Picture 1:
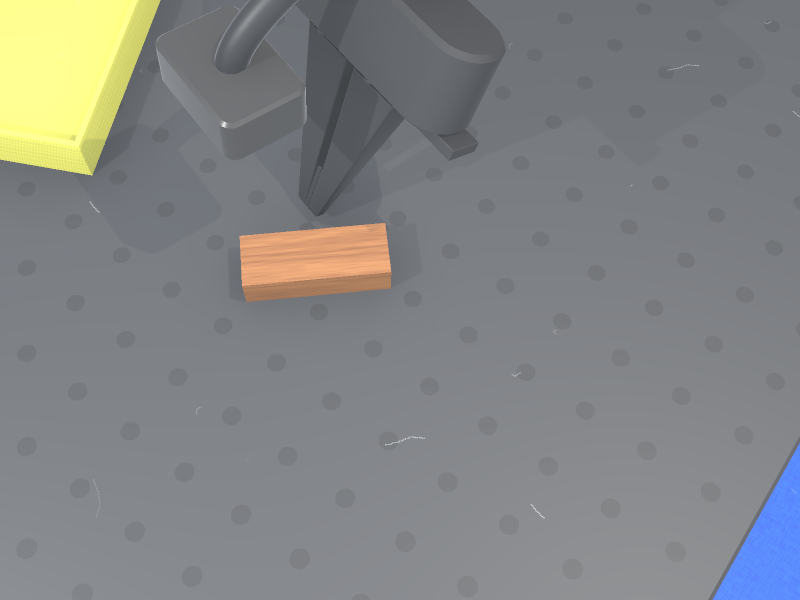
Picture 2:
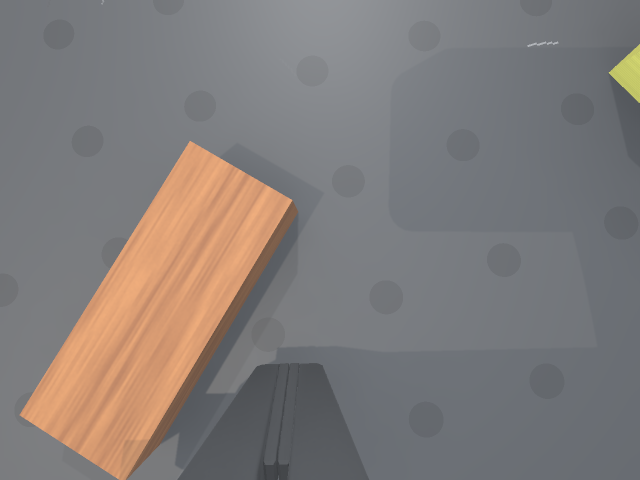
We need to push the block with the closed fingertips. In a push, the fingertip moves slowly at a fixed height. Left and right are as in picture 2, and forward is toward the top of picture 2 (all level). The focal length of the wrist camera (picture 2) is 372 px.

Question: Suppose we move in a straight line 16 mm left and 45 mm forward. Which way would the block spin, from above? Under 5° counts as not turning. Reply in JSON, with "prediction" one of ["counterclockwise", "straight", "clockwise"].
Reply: {"prediction": "counterclockwise"}

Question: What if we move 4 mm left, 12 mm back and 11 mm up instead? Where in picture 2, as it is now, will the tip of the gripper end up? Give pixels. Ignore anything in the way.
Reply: (267, 440)

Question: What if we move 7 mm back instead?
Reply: (290, 397)

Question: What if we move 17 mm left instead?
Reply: (221, 369)

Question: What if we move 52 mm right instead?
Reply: (497, 371)
